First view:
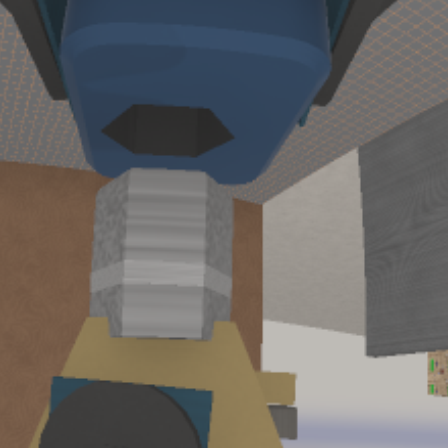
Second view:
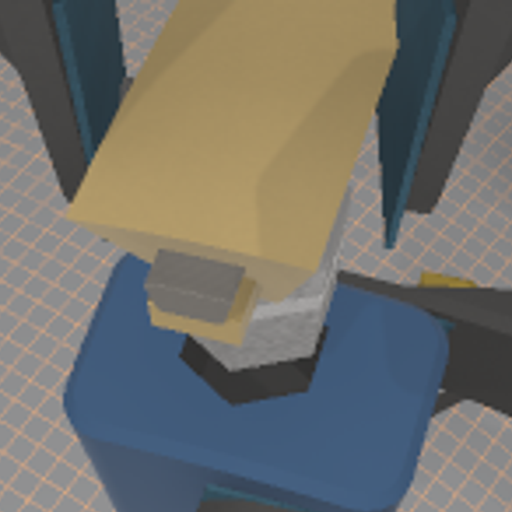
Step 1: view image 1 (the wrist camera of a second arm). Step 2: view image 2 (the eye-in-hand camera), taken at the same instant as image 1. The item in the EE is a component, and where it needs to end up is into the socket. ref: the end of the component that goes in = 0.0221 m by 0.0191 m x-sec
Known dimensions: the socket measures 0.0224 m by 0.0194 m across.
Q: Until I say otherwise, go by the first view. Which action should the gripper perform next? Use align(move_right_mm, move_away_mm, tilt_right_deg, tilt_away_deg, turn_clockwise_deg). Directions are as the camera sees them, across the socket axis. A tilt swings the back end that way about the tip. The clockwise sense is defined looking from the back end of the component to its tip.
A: align(0.0, 0.0, 0, 0, 0)
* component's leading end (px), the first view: (165, 190)
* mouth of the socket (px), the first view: (168, 133)
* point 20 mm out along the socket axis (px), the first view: (162, 245)
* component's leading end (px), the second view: (254, 307)
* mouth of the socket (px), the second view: (254, 341)
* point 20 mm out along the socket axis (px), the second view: (254, 271)
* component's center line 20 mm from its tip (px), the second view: (255, 226)
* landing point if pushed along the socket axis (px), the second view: (254, 342)
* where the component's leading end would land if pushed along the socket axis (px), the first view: (168, 133)
